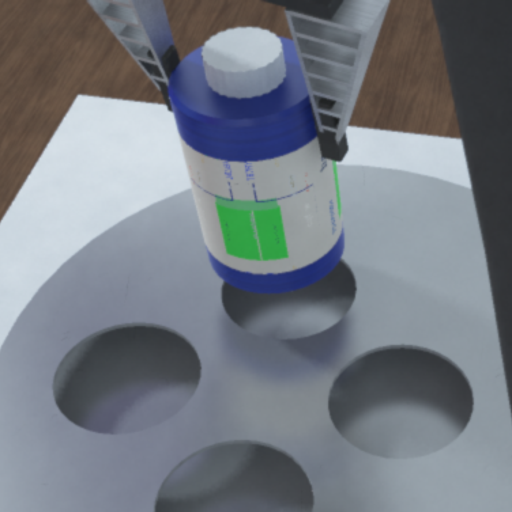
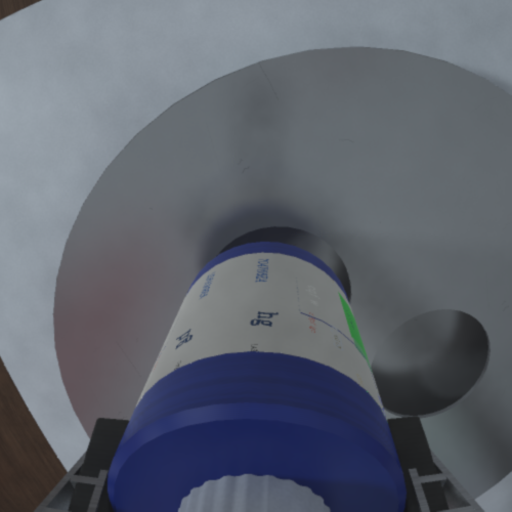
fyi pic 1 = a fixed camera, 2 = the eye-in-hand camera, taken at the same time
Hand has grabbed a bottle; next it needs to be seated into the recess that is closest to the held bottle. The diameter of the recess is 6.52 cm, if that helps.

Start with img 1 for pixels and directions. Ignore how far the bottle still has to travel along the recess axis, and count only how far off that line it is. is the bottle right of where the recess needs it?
no

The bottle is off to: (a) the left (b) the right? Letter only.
a

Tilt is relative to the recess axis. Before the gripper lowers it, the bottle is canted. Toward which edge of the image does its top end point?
Left

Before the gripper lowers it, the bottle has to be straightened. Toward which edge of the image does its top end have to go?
Right

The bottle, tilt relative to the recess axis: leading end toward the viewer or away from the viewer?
Toward

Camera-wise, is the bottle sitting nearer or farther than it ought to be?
farther

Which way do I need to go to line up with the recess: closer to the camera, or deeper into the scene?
Closer to the camera.
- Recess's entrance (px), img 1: (289, 289)
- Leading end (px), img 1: (277, 248)
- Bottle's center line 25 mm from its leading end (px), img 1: (270, 208)
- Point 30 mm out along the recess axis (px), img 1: (283, 244)
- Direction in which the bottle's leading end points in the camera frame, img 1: [0.00, 0.66, 0.76]
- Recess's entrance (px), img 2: (277, 298)
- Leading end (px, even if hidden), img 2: (266, 318)
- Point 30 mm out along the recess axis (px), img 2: (280, 332)
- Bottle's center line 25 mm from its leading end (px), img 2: (264, 352)
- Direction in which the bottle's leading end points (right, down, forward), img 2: [0.05, -0.29, 0.96]
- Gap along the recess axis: 23.1 mm
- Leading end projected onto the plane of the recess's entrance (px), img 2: (265, 294)
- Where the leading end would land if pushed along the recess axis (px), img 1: (282, 283)

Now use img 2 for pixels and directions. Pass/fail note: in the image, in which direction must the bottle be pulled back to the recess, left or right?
Right
